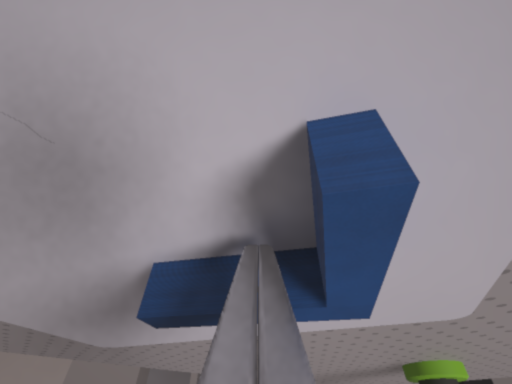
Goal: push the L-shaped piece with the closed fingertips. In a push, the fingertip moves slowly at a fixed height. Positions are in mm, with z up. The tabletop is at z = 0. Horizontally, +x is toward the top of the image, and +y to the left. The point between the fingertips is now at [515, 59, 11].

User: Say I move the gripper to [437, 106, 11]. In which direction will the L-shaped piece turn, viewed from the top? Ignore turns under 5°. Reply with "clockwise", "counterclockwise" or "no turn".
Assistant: counterclockwise

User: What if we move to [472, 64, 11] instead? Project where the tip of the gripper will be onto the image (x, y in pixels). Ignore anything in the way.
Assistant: [248, 283]
